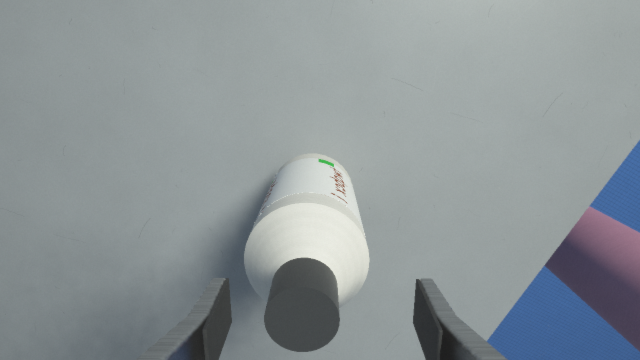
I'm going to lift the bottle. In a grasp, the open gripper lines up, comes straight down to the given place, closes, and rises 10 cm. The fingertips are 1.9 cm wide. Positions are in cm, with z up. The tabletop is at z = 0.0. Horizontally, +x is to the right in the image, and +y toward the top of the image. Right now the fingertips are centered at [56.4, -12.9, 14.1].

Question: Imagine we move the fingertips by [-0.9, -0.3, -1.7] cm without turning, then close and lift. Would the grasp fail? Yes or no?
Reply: No
